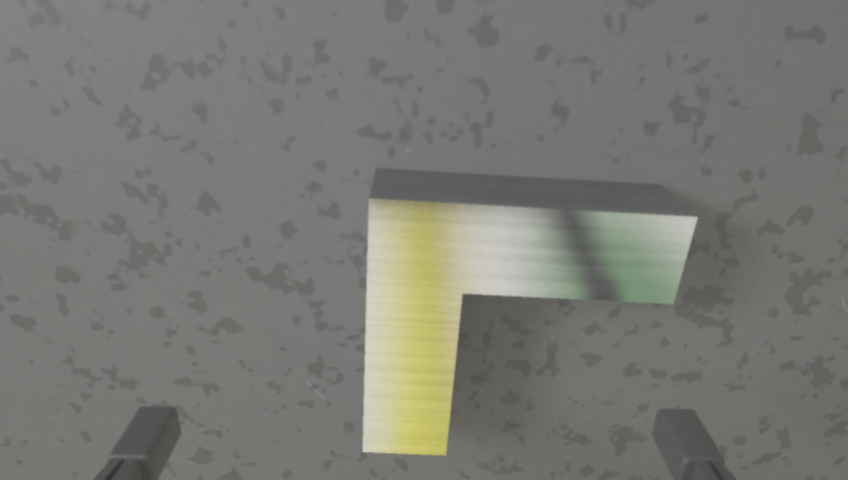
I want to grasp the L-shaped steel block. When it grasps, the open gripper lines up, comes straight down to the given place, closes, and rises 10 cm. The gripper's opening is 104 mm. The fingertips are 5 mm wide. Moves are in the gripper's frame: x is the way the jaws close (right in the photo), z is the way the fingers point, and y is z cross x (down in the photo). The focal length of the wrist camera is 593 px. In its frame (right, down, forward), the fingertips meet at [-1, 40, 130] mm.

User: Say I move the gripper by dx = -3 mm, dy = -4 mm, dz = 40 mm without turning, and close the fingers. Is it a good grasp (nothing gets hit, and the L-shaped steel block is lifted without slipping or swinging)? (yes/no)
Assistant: yes

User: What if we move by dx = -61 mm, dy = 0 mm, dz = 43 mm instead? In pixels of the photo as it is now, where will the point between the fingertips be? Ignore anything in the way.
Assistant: [205, 315]

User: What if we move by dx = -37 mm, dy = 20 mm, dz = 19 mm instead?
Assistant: [275, 429]
